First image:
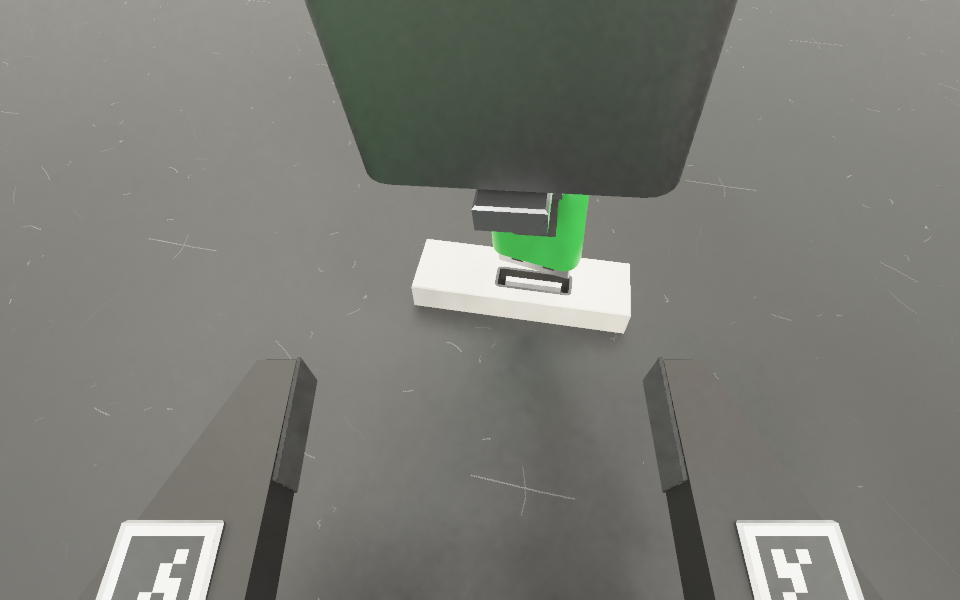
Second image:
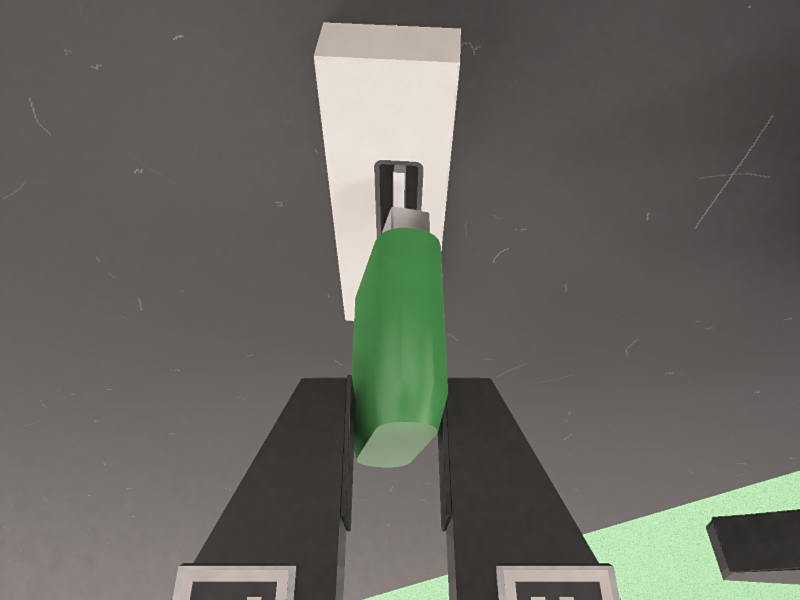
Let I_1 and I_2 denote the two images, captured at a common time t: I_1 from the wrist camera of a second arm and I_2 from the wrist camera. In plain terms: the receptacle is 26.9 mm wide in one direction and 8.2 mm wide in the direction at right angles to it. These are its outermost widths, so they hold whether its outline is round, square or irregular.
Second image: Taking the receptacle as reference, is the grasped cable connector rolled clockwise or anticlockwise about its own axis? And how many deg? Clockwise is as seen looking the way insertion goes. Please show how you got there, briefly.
Across its tip, its midline runs from (377, 245) to (412, 251)
Matched to the receptacle, that would run from (376, 248) to (413, 248)
So it's rolled about 14° clockwise
So: 14° clockwise
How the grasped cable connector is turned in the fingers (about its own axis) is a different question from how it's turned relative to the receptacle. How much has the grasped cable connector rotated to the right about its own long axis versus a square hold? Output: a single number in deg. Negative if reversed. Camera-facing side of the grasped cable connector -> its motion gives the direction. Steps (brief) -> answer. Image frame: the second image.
Across its tip, its midline runs from (377, 245) to (412, 251)
Square in the fingers, that would run from (376, 248) to (413, 248)
So it's rolled about 14° to the right
So: 14
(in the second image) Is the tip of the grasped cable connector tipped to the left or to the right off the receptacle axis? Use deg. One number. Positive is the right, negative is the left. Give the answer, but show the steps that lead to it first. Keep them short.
Tip at (394, 248)
30 mm back along its center line: (394, 376)
If it were straight, that would be at (381, 370)
The difference has a component of 13.5 px to the right
At about 5.38 px/mm, that's 13.5 / 5.38 = 2.5 mm
Its back end leans asin(2.5 / 30) = 5° that way, so its tip points to the left
So: -5
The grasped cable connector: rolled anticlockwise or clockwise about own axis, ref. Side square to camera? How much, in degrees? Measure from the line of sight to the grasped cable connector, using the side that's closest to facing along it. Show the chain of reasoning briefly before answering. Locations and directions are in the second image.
Across its tip, its midline runs from (377, 245) to (412, 251)
Square to the camera, that would run from (376, 248) to (413, 248)
So it's rolled about 14° clockwise
So: 14° clockwise
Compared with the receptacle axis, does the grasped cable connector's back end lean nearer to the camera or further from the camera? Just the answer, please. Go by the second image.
further
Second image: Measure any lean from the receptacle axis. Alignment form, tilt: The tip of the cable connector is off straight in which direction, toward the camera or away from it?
The tip is off straight by 4° toward the camera.
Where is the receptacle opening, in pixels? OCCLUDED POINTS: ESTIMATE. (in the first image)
(533, 280)
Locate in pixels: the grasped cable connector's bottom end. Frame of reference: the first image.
(536, 261)
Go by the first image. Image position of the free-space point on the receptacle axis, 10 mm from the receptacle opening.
(536, 263)
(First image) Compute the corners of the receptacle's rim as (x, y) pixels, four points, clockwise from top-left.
(500, 268), (569, 277), (568, 293), (497, 284)
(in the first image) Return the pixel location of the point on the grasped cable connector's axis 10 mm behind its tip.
(536, 243)
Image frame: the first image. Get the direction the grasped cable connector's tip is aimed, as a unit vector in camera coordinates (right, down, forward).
[0.09, 0.55, 0.83]
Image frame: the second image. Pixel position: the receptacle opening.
(398, 211)
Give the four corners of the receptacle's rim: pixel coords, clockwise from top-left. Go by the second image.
(379, 163), (418, 165), (414, 252), (381, 250)
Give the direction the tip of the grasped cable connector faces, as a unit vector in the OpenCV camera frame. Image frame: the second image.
[0.00, -0.86, 0.52]
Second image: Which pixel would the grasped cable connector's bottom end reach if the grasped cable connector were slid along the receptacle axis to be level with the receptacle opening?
(398, 211)
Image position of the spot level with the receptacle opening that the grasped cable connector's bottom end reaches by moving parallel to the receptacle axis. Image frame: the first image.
(533, 280)
